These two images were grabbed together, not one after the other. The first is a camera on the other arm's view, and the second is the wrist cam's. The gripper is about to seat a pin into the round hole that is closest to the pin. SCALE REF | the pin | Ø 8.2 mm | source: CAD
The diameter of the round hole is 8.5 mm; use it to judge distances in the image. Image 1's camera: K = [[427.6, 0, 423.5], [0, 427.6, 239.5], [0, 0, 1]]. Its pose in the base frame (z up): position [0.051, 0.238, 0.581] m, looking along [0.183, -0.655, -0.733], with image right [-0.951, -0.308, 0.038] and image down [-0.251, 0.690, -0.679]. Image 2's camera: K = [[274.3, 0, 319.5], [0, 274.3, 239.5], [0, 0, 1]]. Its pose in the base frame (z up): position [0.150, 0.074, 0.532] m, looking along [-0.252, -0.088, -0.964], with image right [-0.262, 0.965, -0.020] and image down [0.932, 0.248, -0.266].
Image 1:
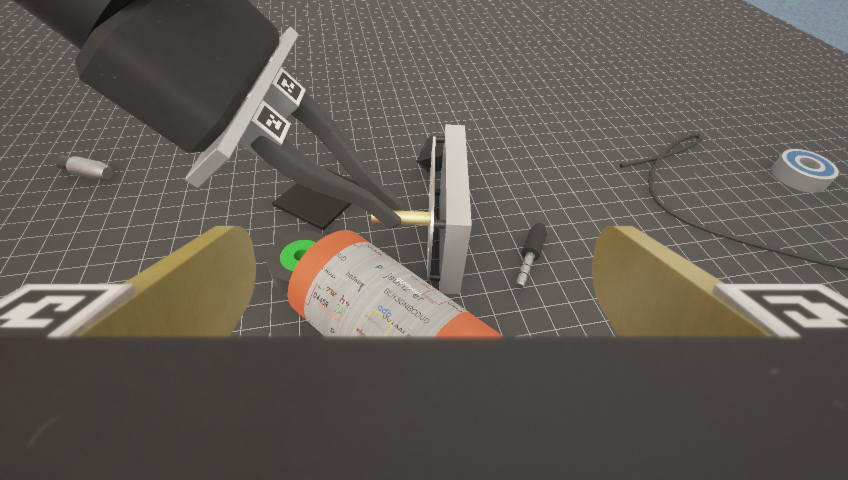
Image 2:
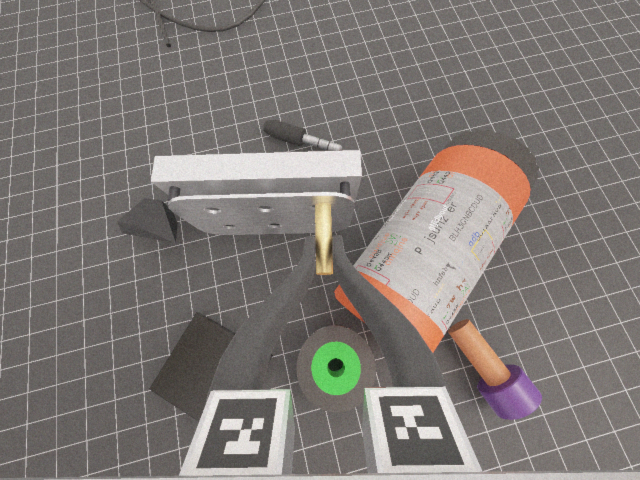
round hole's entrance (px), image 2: (318, 207)
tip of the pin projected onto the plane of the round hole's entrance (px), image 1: (430, 218)
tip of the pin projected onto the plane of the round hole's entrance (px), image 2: (322, 205)
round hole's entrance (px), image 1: (430, 219)
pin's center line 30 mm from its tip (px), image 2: (324, 263)
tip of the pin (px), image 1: (430, 218)

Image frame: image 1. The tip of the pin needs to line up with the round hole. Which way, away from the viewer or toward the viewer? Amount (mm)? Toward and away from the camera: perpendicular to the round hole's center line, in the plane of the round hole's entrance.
away, 3.5 mm

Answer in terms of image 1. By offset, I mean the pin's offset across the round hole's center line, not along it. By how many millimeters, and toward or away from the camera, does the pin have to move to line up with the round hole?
3.5 mm away from the camera.

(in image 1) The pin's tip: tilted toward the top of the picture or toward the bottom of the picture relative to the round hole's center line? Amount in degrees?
0°
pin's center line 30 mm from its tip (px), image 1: (380, 216)
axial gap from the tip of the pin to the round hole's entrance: 0.1 mm
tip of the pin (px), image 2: (322, 205)
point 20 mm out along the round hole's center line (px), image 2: (319, 244)
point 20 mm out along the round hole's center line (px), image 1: (397, 217)
